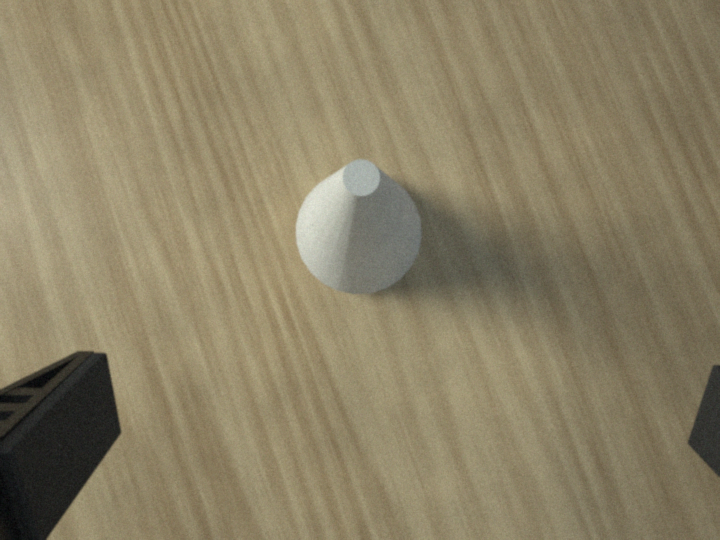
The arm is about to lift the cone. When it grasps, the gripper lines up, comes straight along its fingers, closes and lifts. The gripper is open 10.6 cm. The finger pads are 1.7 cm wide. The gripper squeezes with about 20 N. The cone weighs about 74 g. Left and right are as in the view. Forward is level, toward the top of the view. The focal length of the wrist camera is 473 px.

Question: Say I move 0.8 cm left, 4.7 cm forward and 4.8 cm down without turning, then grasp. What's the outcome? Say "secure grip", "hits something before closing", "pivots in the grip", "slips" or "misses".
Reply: secure grip

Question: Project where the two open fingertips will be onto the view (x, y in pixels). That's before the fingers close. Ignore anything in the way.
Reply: [179, 198] and [543, 206]

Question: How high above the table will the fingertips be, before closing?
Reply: 7.0 cm

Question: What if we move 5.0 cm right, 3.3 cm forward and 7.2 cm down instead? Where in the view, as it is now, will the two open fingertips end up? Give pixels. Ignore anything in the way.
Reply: [375, 255] and [685, 262]

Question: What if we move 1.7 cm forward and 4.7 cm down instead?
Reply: [202, 301] and [575, 309]

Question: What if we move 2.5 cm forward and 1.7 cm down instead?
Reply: [160, 262] and [635, 272]

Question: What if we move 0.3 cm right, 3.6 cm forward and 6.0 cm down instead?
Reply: [225, 240] and [561, 247]

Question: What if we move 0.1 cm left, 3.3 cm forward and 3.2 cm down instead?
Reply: [178, 240] and [594, 249]

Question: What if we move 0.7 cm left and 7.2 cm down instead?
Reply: [205, 354] and [522, 360]
